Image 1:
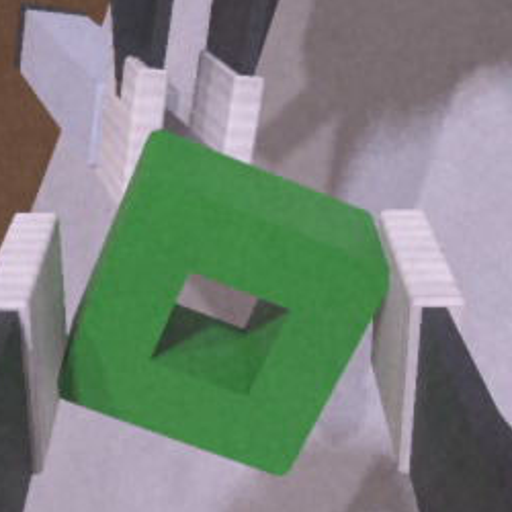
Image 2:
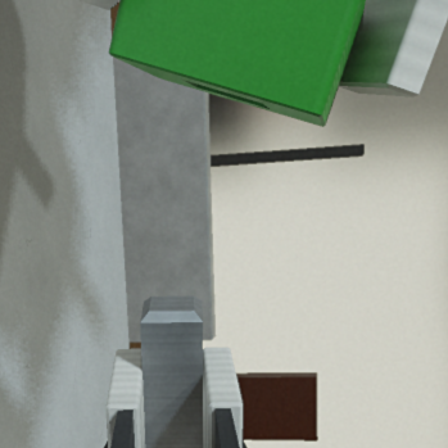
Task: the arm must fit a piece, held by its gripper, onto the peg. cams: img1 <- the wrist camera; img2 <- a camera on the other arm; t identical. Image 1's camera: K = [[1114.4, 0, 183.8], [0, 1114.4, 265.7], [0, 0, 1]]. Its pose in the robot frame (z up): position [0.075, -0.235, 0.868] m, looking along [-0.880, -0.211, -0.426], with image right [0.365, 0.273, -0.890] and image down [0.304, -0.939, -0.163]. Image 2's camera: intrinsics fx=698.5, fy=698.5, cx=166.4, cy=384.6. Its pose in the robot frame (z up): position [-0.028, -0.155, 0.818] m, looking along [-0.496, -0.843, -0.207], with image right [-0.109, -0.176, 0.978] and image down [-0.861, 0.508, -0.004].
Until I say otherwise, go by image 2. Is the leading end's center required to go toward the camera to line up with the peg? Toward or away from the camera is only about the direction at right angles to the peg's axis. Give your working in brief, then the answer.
Image 2: leading end at (227, 94), peg at (172, 303)
Image 1: leading end at (218, 272), peg at (206, 205)
Let g be the gap along the axis, d the offset away from image 2's camera, and s the offset to the right in image 2
s ≈ 8.7 mm
In image 2 it looks 29.9 mm out along the axis: 0.94 g + 0.34 d - 0.01 s = 29.9
In image 1 it looks -4.5 mm across the axis (right is positive): -0.77 d - 0.63 s = -4.5
Solving: g = 32.4 mm, d = -1.3 mm
Answer: no
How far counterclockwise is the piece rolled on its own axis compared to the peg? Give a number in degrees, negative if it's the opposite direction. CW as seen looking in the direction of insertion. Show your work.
Across its leading end, its midline runs from (135, 67) to (323, 123)
Matched to the peg, that would run from (131, 65) to (321, 123)
So it's rolled about 13° clockwise
Answer: -13
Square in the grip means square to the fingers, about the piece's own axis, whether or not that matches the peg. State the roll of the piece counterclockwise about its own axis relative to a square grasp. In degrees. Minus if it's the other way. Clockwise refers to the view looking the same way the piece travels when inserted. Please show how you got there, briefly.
Across its leading end, its midline runs from (135, 67) to (323, 123)
Square in the fingers, that would run from (132, 64) to (316, 123)
So it's rolled about 23° clockwise
Answer: -23
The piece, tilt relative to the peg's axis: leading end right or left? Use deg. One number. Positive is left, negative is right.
17
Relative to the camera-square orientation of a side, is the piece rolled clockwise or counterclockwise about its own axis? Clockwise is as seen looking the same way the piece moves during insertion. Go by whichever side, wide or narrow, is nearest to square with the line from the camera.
clockwise
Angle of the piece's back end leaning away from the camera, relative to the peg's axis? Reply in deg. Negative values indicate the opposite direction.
6
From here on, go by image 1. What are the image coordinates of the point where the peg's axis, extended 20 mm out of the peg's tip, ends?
(249, 251)
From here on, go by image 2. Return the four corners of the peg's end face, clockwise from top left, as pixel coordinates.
(151, 296), (193, 295), (194, 310), (149, 311)
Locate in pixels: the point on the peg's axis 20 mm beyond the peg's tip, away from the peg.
(169, 181)
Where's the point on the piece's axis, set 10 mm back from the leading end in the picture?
(249, 20)
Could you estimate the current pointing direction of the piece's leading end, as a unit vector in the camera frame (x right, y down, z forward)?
[-0.27, 0.90, 0.35]
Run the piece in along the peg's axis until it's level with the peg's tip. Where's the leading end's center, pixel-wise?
(224, 305)
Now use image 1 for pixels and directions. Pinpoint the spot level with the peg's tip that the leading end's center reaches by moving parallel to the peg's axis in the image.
(152, 193)
